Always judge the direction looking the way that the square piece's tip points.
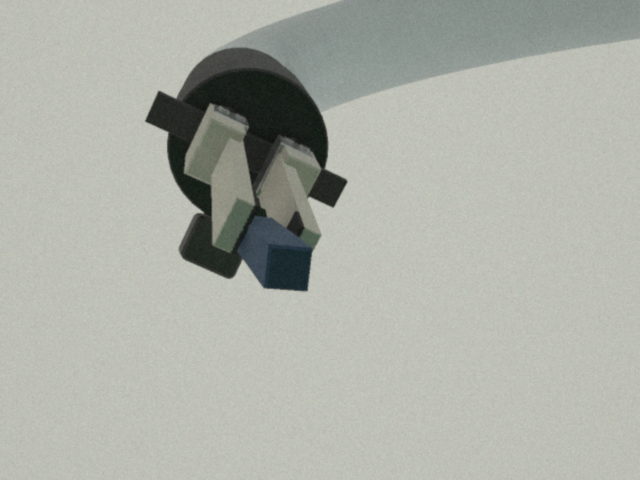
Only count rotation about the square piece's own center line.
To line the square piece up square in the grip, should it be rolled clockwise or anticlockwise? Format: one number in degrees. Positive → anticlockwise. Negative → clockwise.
18
